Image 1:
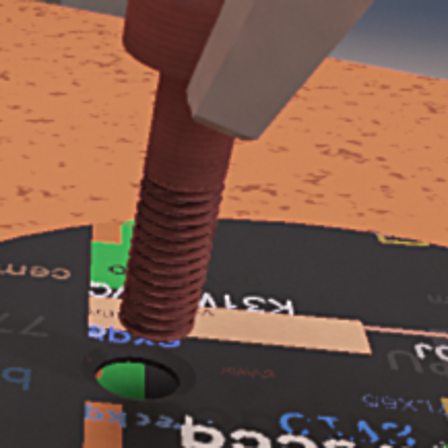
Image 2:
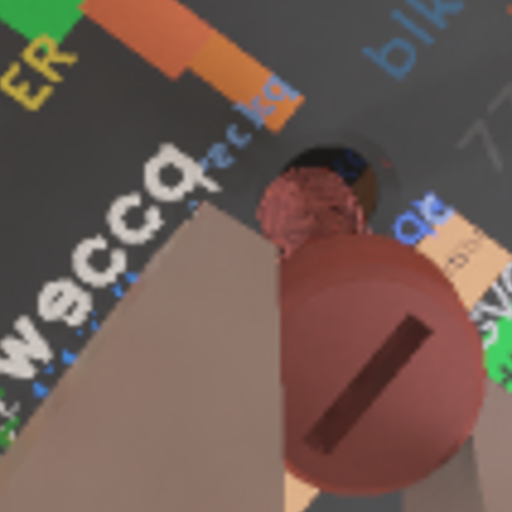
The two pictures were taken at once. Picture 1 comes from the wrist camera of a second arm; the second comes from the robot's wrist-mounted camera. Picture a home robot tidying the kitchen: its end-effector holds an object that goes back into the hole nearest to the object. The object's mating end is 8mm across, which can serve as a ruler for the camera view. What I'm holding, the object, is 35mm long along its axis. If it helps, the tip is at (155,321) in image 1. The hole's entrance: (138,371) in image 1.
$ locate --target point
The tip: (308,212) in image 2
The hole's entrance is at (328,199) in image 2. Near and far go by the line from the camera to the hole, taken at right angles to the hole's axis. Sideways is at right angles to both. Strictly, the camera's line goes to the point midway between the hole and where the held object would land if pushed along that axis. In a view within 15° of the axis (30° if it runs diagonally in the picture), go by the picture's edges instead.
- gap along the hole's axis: 8.1 mm
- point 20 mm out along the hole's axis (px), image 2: (380,291)
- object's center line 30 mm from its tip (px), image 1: (211,33)

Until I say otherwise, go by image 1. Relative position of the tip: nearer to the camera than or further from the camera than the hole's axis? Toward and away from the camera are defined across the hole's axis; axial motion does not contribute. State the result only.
nearer

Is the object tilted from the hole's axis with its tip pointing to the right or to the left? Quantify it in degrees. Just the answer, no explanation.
left, 1 deg

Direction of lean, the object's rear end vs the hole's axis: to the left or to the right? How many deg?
right, 1 deg
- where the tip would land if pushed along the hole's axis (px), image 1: (144,389)

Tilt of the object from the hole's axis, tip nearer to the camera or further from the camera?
further
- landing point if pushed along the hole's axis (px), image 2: (290,178)
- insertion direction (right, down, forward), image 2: [-0.20, -0.19, 0.96]

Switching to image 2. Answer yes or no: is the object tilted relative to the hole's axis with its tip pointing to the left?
no
